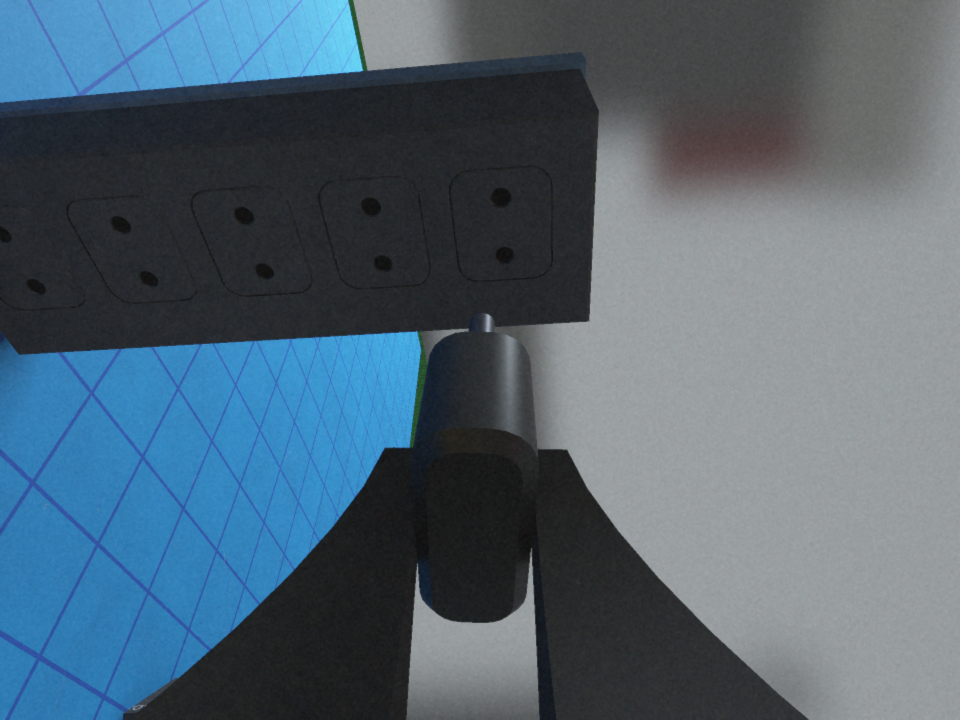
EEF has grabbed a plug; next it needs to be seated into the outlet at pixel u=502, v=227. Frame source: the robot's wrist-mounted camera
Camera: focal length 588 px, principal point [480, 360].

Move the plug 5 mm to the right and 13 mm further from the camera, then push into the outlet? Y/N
No. Tilt the plug's back end 6° further from the camera, pivoting on its tip. Turn it 5° anticlockwise, as seen from its back end. Then make that move, and guide it straight in.
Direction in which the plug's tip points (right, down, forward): [0.03, -0.56, 0.83]
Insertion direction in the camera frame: [0.01, -0.64, 0.77]
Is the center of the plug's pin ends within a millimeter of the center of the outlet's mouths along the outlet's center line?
No
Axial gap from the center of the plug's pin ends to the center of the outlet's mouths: 79 mm
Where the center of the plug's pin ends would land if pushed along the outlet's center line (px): [484, 185]
